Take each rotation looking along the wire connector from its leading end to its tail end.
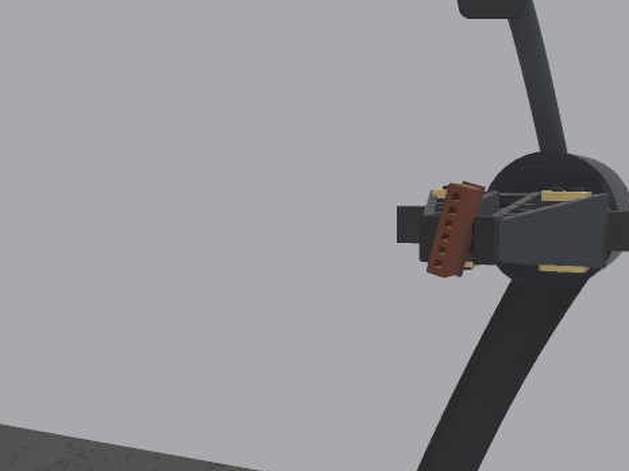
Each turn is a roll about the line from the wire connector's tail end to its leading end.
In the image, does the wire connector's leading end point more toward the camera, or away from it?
Toward
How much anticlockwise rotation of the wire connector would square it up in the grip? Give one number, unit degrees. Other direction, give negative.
14
